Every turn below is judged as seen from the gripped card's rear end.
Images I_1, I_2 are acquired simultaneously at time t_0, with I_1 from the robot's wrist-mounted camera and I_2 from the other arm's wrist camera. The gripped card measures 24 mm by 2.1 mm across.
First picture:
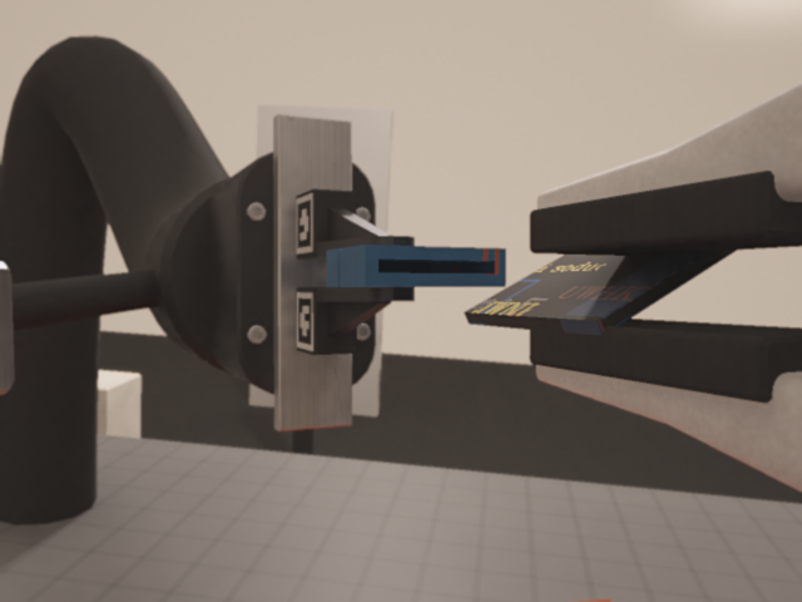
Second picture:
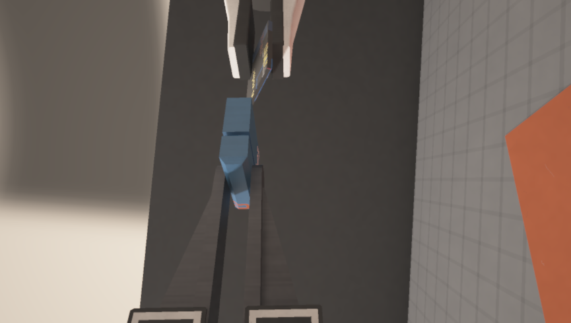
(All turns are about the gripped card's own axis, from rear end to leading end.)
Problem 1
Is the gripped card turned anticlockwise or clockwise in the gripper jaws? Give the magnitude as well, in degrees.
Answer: Anticlockwise, 26°

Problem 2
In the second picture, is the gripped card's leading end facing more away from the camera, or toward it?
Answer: Toward

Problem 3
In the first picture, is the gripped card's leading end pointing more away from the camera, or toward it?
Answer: Away
